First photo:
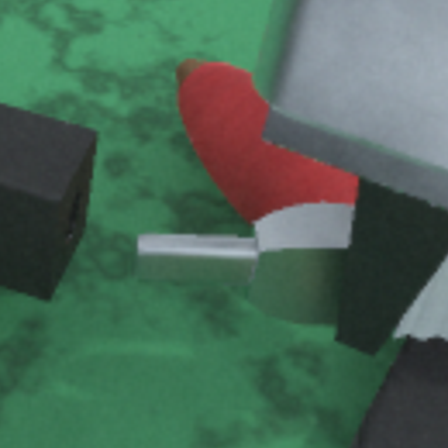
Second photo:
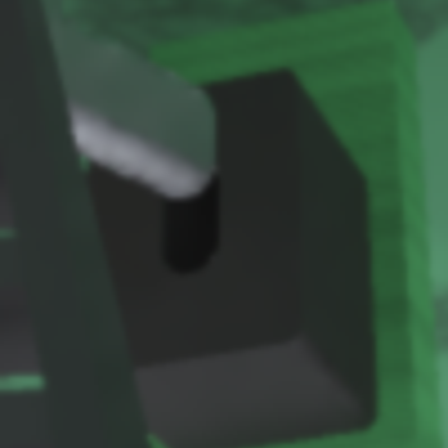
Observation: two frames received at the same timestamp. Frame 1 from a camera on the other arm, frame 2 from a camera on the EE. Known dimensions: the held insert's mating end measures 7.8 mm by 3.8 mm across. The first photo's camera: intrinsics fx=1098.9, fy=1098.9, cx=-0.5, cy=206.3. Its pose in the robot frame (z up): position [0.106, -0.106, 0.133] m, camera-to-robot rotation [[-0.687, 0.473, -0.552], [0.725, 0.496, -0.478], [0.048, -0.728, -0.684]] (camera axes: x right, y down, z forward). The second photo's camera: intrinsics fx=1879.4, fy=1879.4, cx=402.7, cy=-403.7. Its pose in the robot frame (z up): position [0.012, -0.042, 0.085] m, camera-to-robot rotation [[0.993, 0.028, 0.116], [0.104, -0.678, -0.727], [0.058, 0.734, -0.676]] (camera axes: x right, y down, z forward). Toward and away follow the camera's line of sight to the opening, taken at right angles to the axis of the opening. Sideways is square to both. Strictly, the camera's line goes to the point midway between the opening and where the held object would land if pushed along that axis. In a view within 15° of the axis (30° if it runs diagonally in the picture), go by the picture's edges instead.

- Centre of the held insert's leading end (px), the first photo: (134, 257)
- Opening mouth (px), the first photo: (73, 217)
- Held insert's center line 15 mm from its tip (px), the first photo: (243, 261)
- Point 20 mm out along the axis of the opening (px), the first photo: (210, 259)
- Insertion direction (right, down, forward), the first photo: [-0.93, -0.29, 0.24]
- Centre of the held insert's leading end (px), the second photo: (196, 146)
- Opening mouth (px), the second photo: (190, 215)
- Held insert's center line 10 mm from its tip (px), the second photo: (93, 94)
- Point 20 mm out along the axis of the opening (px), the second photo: (80, 90)
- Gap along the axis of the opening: 10.3 mm
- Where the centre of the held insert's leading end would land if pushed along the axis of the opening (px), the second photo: (246, 208)
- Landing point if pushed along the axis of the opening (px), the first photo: (63, 235)
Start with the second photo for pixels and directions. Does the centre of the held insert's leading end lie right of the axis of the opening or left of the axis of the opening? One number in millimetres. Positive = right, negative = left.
3.3
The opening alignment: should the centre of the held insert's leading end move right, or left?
Left
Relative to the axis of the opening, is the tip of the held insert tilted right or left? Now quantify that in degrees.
17° right
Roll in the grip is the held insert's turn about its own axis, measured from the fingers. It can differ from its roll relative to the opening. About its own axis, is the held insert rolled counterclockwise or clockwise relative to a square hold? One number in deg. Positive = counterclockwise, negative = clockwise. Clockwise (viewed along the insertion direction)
2
